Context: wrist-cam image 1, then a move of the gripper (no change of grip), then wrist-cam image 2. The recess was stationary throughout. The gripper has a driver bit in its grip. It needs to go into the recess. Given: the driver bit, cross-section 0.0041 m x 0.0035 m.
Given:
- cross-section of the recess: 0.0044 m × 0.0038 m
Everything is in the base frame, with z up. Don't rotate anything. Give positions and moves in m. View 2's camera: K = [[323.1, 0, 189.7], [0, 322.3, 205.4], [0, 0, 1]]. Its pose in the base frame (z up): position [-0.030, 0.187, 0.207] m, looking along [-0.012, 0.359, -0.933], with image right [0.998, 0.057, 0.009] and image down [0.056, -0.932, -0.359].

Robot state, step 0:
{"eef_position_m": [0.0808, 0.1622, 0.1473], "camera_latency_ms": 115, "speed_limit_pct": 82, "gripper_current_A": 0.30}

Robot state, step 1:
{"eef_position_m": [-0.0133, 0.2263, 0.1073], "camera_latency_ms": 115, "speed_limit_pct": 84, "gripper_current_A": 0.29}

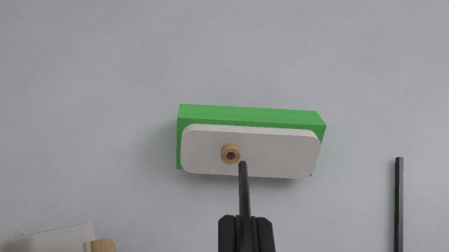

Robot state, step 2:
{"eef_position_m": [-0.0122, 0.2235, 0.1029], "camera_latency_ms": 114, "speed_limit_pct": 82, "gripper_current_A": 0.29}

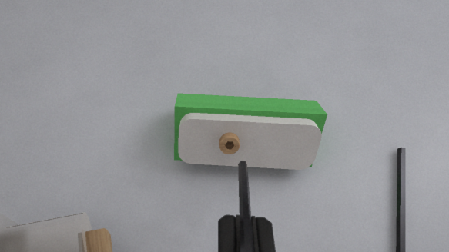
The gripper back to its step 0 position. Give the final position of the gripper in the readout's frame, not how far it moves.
[0.0808, 0.1622, 0.1473]
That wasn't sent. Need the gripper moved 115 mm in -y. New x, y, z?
[-0.0122, 0.1085, 0.1029]
